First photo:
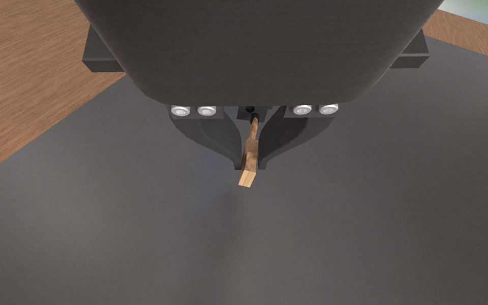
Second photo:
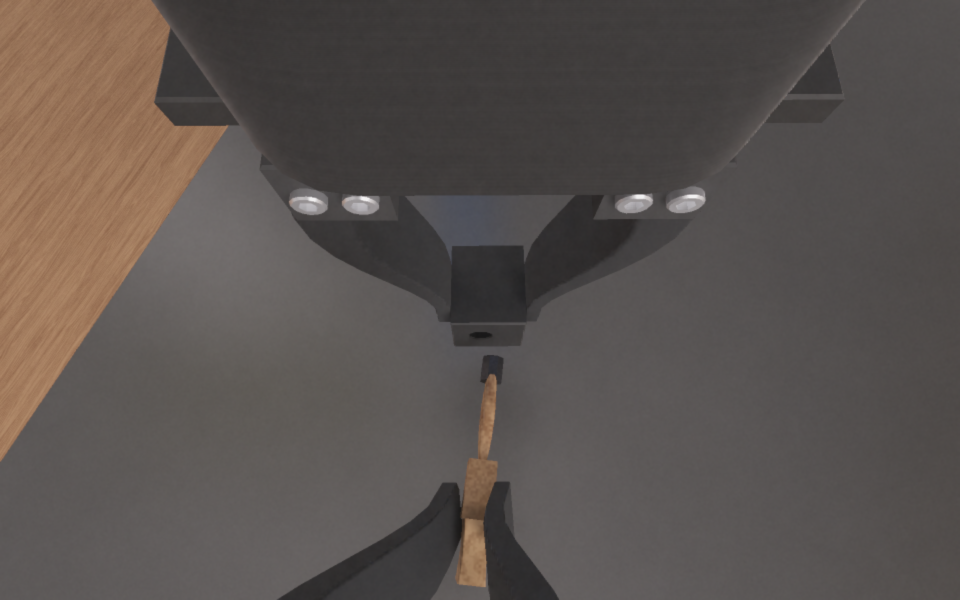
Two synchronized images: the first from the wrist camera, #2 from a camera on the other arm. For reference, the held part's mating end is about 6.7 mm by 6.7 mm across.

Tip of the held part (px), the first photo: (255, 115)
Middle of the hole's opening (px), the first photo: (250, 109)
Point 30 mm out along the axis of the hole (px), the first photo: (250, 133)
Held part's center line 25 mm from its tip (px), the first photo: (252, 136)
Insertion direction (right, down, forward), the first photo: [0.00, -0.72, 0.69]
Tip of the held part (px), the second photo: (493, 358)
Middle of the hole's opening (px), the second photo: (480, 335)
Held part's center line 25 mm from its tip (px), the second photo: (485, 434)
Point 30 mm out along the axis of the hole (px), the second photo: (481, 426)
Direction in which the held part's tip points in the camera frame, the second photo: [0.11, -0.91, 0.39]
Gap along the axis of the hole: 0.8 cm
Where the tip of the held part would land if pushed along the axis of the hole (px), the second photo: (492, 335)
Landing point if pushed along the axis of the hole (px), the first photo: (254, 110)

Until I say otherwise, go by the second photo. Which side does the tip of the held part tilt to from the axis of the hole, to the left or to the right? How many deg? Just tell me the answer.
7° right

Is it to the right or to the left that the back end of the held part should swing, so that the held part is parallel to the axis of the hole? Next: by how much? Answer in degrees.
7° right

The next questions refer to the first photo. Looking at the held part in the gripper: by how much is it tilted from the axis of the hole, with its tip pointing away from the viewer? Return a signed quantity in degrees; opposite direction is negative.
2

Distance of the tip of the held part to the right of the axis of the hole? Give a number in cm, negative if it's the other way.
0.4

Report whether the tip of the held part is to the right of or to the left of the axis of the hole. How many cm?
0.4 cm right
